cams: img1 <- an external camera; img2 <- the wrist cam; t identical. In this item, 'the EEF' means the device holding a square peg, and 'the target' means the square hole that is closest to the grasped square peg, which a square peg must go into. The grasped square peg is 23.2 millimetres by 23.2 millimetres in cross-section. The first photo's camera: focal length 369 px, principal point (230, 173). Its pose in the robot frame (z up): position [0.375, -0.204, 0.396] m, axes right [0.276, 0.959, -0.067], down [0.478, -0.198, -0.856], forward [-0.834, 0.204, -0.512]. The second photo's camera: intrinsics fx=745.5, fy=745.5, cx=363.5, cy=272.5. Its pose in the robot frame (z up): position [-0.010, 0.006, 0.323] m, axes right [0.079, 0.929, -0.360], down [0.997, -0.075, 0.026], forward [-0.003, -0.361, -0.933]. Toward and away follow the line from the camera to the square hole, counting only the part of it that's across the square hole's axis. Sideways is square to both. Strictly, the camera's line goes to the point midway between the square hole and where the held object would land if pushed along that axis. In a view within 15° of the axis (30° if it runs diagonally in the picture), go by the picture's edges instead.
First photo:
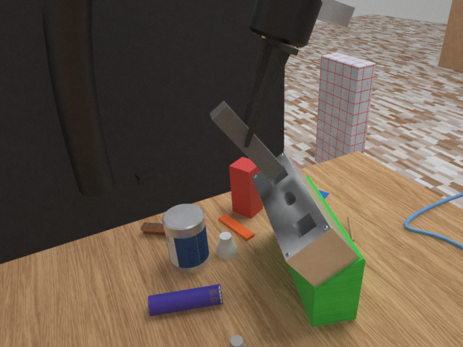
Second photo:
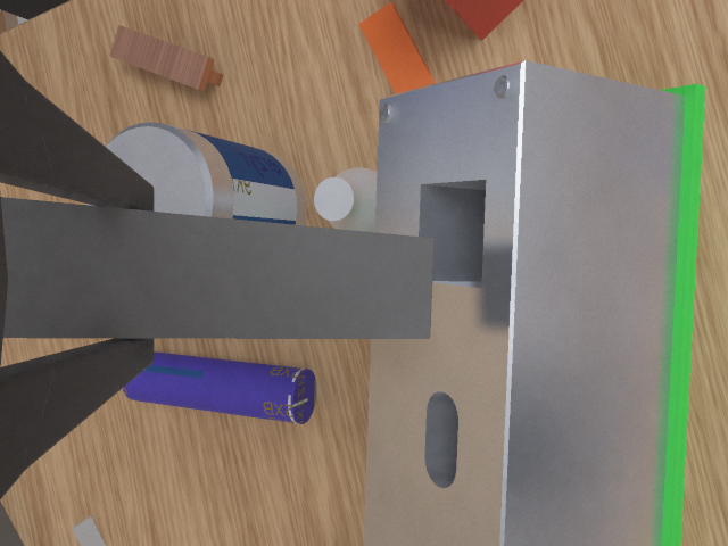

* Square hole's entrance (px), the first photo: (277, 175)
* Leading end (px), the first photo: (275, 171)
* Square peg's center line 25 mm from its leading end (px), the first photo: (264, 159)
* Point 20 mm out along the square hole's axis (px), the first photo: (269, 166)
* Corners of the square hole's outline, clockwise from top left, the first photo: (267, 177), (282, 165), (288, 174), (272, 187)
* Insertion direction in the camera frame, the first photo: [0.64, 0.61, 0.47]
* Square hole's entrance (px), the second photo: (449, 233)
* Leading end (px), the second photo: (404, 287)
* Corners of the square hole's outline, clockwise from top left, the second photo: (420, 184), (486, 179), (481, 288), (416, 281)
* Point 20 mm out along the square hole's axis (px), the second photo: (385, 230)
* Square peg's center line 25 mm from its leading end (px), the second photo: (314, 283)
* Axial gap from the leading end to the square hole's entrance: 1.64 cm
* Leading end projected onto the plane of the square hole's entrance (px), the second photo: (457, 287)
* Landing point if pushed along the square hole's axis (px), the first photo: (283, 179)
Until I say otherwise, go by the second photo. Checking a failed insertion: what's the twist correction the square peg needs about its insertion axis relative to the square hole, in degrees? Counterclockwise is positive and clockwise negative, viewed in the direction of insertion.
-3°
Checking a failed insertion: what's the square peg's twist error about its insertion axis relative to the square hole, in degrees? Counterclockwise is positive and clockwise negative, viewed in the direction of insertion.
3°
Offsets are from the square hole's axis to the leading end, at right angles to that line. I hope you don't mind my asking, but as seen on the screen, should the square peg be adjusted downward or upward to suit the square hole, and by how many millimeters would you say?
Upward, 13.9 mm
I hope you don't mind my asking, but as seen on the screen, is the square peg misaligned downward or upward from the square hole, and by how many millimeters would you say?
Downward, 13.9 mm
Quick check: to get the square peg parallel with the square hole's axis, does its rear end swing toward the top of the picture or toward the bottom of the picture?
Down
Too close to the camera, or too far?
Too close.
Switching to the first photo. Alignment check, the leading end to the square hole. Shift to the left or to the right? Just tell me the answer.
Left
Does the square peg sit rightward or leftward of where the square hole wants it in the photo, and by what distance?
Rightward, 1.8 mm
